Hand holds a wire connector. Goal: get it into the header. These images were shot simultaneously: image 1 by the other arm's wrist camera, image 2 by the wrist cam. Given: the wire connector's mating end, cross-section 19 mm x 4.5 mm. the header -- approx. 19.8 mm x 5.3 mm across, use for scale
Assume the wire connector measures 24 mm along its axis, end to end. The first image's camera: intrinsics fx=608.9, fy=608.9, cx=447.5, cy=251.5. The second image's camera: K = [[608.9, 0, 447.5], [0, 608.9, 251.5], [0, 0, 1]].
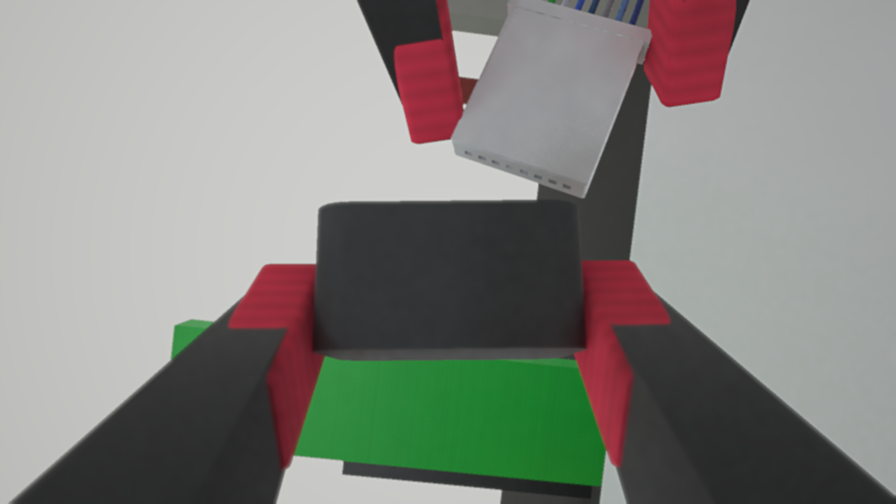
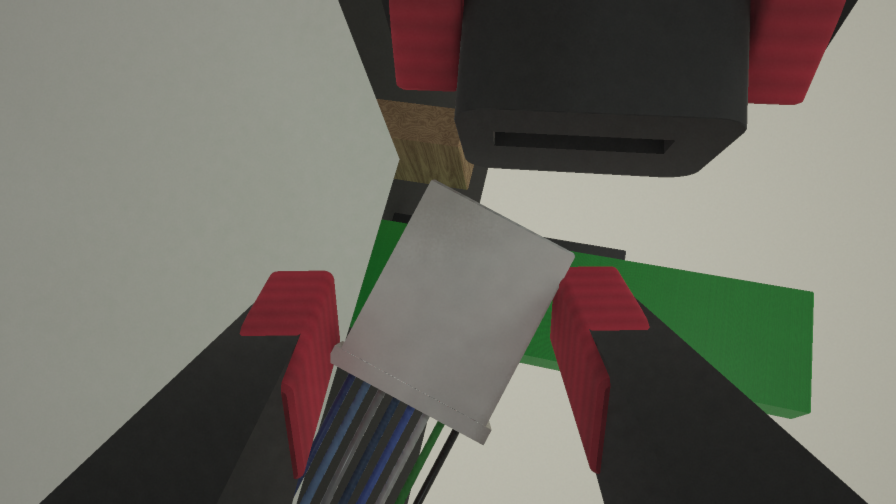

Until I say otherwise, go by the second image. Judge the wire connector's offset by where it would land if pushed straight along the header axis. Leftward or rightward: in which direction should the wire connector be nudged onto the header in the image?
Rightward

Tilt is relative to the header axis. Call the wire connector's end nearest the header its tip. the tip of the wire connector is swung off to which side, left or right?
right

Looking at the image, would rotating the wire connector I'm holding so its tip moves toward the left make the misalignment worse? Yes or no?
No

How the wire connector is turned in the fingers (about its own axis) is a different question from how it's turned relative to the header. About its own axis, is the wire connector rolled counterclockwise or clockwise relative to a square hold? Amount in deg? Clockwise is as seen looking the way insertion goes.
counterclockwise, 1°

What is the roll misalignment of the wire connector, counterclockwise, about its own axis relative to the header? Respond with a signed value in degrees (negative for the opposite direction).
-7

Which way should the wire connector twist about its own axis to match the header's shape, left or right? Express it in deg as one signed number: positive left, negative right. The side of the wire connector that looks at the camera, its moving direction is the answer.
7

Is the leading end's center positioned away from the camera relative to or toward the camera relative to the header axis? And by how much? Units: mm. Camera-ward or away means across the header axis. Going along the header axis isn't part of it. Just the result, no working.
away, 4 mm

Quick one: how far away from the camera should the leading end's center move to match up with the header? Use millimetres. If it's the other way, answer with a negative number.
-4

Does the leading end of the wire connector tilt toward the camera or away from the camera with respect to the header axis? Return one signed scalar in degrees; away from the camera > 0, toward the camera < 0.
-1
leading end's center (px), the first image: x=516, y=170
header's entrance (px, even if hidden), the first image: x=456, y=223
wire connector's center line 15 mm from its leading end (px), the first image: x=556, y=77
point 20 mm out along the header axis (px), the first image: x=454, y=77
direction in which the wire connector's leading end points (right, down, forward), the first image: [-0.39, 0.89, -0.23]
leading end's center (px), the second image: x=502, y=217
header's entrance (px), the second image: x=580, y=143
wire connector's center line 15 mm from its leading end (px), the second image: x=443, y=328
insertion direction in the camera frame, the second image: [0.08, -0.99, 0.12]
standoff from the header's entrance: 8 mm
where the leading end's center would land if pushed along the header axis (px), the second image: x=507, y=149
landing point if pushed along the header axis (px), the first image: x=519, y=231
